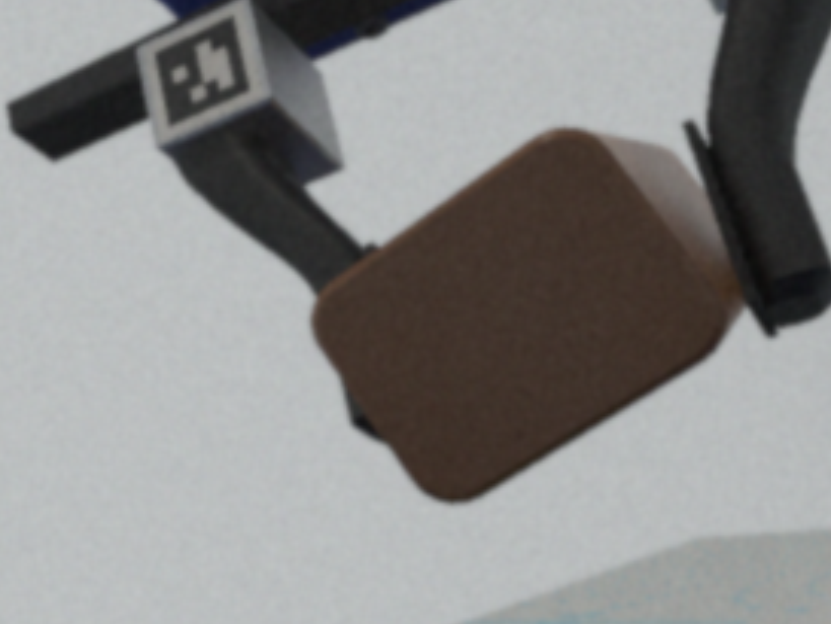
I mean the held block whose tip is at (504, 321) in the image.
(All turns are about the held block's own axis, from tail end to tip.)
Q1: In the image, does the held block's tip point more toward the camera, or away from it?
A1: toward

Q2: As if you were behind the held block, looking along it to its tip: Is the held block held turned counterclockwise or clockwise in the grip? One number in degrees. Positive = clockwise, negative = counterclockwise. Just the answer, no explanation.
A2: 15

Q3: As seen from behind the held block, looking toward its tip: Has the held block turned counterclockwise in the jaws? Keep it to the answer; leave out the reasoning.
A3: no

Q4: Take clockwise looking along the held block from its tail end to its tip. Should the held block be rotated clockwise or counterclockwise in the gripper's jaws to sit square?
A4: counterclockwise
